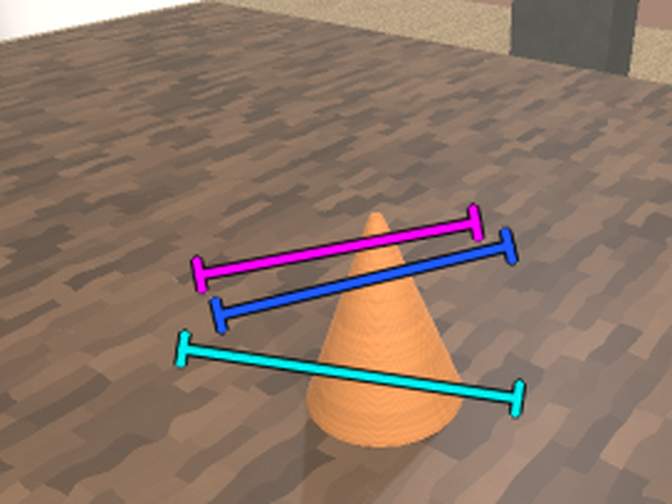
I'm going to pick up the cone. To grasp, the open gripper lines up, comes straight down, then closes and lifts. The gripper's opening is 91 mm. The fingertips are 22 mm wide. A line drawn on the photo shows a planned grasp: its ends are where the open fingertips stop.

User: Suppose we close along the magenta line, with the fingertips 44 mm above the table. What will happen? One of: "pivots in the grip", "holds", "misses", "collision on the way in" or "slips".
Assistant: misses
